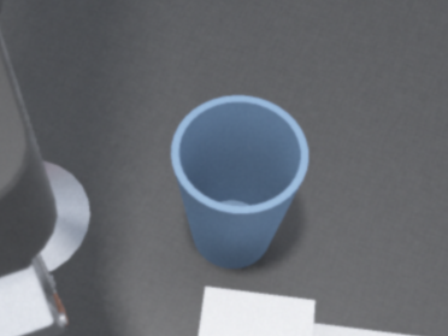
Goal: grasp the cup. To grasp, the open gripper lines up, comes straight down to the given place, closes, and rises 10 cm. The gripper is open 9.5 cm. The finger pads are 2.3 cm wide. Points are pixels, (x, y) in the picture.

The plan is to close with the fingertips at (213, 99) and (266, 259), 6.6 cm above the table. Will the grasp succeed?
Yes
